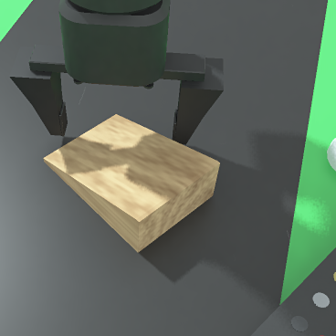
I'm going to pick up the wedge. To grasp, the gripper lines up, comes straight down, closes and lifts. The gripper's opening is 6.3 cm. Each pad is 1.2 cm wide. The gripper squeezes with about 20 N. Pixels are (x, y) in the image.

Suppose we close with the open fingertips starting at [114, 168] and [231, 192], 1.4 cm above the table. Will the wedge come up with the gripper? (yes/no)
no
